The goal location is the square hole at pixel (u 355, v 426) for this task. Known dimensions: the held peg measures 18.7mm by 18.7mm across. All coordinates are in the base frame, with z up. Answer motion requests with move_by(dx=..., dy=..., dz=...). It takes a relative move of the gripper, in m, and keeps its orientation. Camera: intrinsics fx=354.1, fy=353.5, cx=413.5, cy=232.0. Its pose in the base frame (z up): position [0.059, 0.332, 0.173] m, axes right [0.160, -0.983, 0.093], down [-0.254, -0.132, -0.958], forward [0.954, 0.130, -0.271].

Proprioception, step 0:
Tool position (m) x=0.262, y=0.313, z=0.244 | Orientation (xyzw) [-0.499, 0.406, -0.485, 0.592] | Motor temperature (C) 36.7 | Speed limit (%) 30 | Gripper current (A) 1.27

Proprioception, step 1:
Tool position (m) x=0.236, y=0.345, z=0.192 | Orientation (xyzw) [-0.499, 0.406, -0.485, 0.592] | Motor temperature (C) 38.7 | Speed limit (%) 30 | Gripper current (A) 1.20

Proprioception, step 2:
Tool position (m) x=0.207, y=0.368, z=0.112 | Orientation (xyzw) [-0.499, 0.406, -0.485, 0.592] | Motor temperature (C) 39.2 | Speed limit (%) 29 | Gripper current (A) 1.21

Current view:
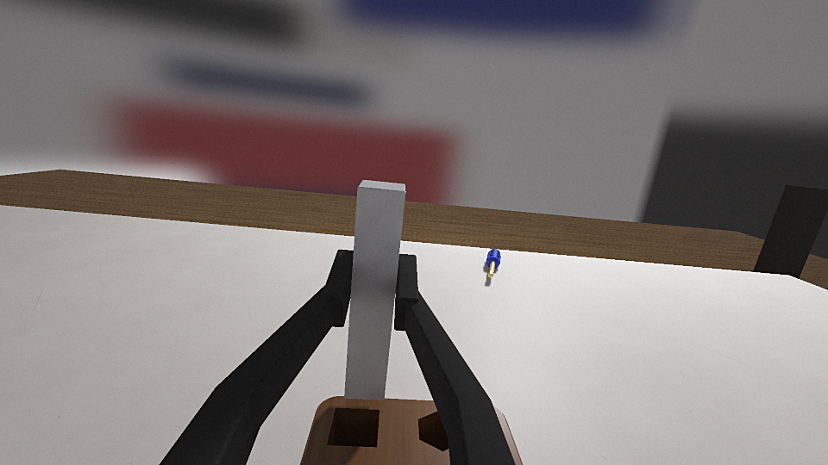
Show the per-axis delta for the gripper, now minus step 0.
x=-0.055, y=0.055, z=-0.132
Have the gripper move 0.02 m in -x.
move_by(dx=-0.020, dy=0.000, dz=0.000)
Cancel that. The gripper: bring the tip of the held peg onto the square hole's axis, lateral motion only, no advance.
move_by(dx=-0.016, dy=0.000, dz=0.000)
